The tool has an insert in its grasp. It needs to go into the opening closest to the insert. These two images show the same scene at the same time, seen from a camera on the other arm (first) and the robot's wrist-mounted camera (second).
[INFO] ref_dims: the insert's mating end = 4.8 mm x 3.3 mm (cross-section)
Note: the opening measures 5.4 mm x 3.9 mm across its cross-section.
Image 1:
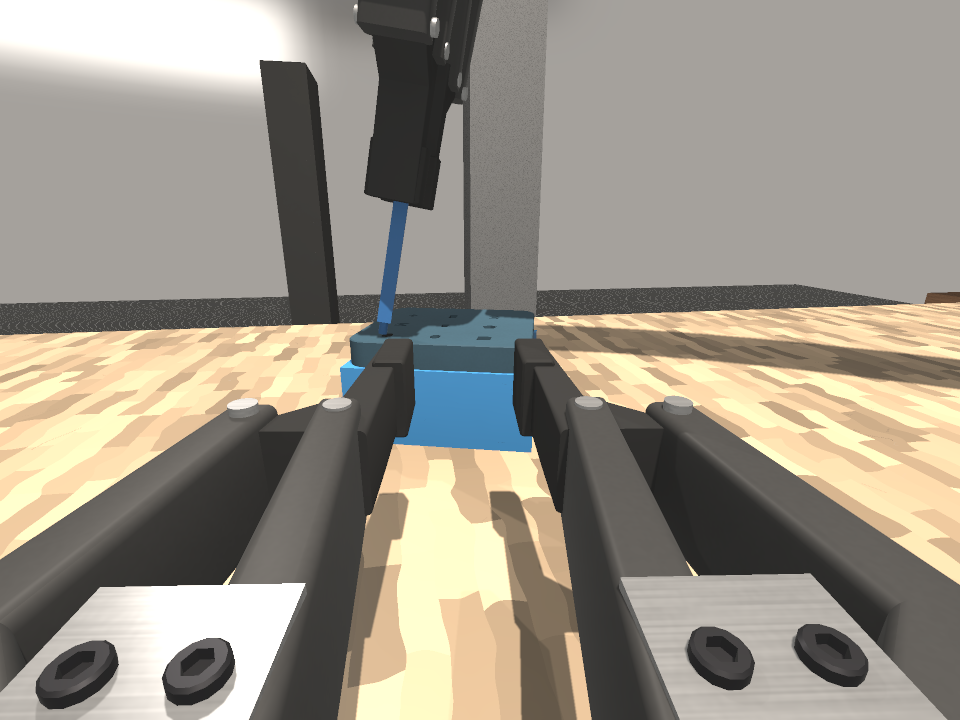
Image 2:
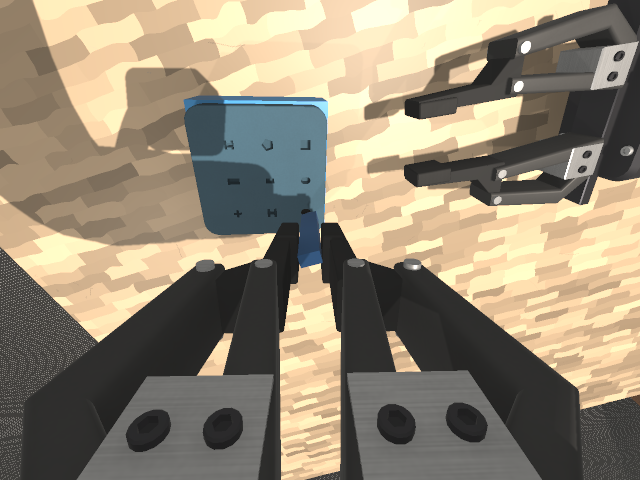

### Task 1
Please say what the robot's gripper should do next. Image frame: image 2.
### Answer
Tilt the insert's rear end 2.5° right and 11.0° away from the camera, pivoting on its tip. Twist it 14.9° clockwise, as seen from its rear end. Shift the insert 2 mm left and 1 mm towards the camera. Then push it straight in.
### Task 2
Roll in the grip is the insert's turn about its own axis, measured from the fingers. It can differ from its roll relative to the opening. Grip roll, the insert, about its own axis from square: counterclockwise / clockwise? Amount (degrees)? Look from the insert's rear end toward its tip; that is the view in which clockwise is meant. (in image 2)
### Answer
Can't tell exactly from this view: probably between 2.0° counterclockwise and 31.0° counterclockwise. I'd look again from closer, or from another side.
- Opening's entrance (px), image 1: [387, 335]
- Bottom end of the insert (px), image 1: [382, 333]
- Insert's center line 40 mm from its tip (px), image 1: [397, 225]
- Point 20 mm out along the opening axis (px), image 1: [384, 283]
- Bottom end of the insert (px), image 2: [309, 214]
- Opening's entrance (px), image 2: [305, 212]
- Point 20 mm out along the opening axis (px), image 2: [308, 228]
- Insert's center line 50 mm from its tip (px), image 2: [310, 245]
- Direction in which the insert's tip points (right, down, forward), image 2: [-0.03, -0.33, 0.94]
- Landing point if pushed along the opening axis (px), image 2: [309, 213]
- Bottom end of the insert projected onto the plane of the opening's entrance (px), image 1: [382, 336]
